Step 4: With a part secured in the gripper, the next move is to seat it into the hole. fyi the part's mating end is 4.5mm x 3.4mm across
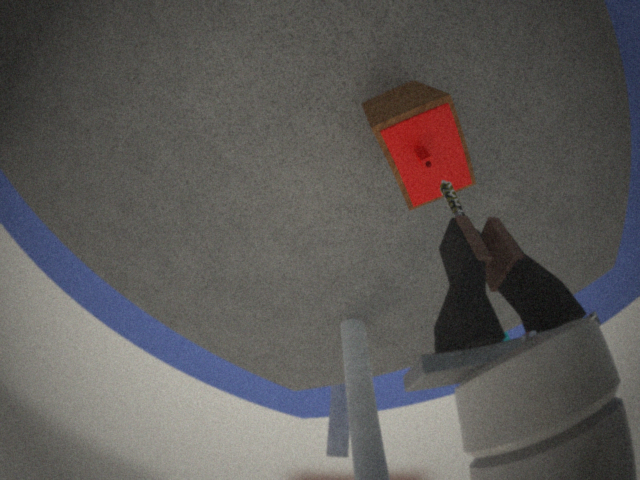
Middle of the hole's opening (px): (428, 164)
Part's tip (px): (442, 181)
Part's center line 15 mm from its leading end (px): (451, 198)
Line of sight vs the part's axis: 44°
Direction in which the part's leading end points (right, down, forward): [0.01, -0.77, 0.63]
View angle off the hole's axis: 29°
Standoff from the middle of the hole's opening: 0.029 m
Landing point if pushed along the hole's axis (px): (429, 161)
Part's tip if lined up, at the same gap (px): (442, 184)
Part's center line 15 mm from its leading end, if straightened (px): (451, 194)
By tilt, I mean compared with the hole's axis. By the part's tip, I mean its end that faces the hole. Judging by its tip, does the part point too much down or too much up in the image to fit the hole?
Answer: up
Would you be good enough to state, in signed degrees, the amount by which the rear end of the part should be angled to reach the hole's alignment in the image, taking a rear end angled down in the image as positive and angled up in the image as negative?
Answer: -10°
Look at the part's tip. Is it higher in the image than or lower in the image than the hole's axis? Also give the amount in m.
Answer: 0.002 m higher
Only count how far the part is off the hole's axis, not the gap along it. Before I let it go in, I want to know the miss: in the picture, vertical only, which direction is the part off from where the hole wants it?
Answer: Up
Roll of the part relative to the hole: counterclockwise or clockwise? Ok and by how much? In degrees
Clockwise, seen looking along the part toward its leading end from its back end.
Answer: Can't tell exactly from this view: probably between 18° clockwise and 20° counterclockwise. A closer look or another angle would help.
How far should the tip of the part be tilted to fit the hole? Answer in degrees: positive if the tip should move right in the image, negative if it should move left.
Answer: +4°
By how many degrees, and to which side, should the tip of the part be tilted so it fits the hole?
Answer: 4° to the right
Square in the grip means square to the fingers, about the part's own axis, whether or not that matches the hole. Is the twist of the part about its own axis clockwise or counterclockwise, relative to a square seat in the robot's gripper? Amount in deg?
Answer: Hard to tell from this view: probably between 12° counterclockwise and 51° counterclockwise. A closer look or another angle would help.
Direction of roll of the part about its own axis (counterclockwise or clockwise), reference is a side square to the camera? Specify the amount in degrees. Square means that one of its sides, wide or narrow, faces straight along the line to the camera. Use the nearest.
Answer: Can't tell exactly from this view: somewhere between 38° clockwise and 1° counterclockwise. A closer look or another angle would help.
